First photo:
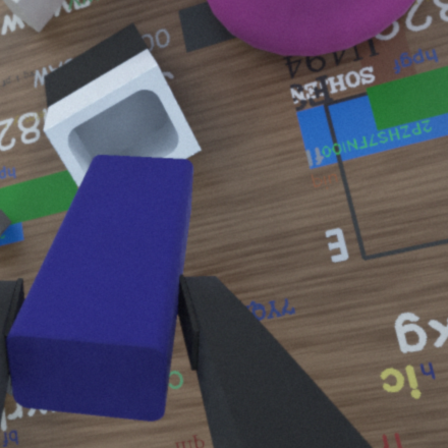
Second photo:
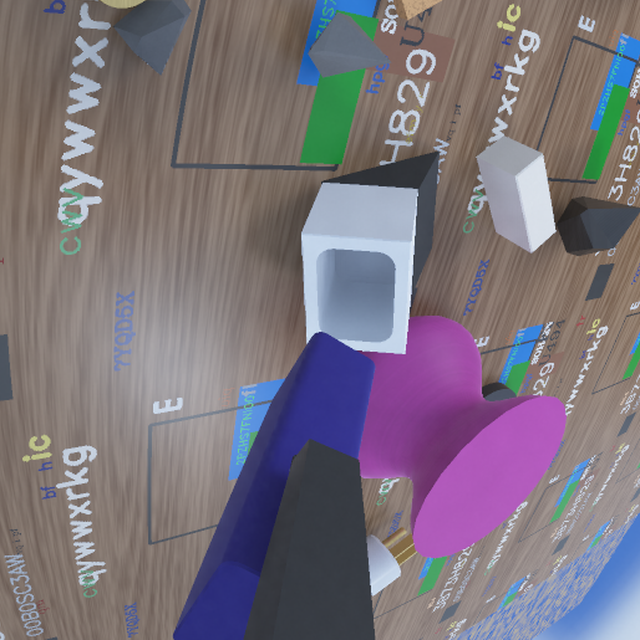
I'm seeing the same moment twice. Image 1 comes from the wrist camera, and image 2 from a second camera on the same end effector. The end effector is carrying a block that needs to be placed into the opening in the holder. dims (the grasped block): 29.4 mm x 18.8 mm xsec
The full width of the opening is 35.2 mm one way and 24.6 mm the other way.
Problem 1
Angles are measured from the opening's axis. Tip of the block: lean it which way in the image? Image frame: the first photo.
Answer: Left

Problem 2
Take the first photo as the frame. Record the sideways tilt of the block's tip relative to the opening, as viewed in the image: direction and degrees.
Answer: Right, 13°

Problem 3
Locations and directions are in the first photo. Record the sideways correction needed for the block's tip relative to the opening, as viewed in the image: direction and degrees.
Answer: Left, 13°

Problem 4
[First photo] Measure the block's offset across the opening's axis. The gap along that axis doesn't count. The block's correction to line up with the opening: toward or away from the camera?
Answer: Toward

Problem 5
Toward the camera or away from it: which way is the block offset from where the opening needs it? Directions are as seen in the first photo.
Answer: Away

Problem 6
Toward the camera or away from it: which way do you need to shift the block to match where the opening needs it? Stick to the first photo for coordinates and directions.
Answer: Toward

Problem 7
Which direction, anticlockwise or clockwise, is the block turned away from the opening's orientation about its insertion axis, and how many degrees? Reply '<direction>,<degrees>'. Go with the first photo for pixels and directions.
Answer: clockwise,29

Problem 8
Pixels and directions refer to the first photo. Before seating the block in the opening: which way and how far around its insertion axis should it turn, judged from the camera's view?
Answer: counterclockwise 29°

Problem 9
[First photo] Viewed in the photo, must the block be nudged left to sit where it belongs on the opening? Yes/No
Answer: Yes

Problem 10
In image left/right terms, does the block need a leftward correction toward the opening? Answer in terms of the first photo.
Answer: Yes

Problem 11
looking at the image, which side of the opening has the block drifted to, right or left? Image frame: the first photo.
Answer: right

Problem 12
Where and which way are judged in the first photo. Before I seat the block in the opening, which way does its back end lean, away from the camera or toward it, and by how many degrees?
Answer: Away from the camera, by 4 degrees.

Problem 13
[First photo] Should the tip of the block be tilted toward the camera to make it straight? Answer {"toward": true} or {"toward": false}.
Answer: {"toward": false}
